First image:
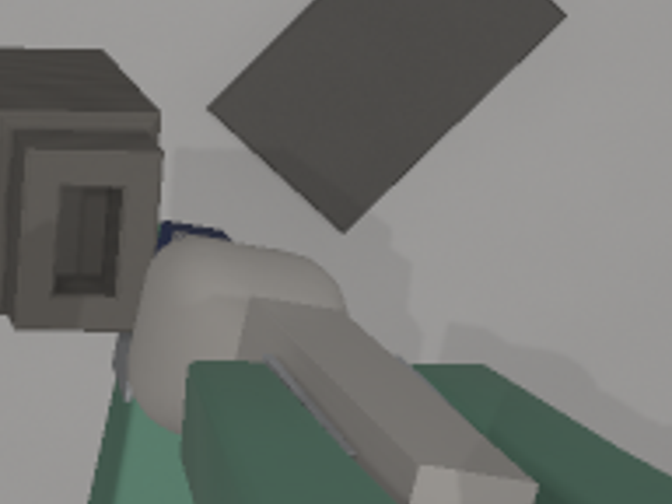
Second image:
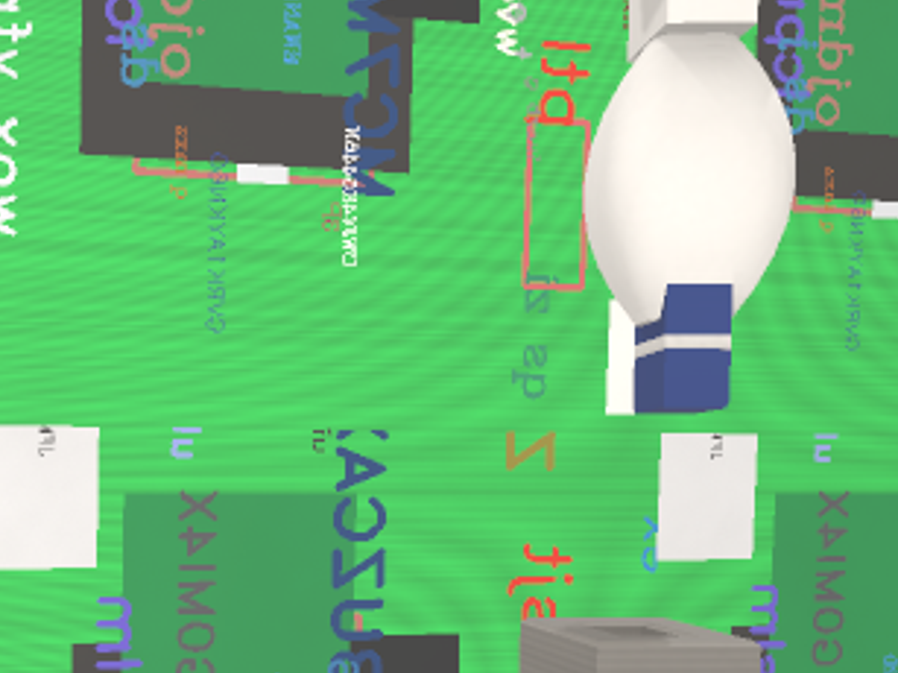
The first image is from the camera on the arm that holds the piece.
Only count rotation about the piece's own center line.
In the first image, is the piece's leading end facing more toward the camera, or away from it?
away
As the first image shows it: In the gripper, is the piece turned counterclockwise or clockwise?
clockwise
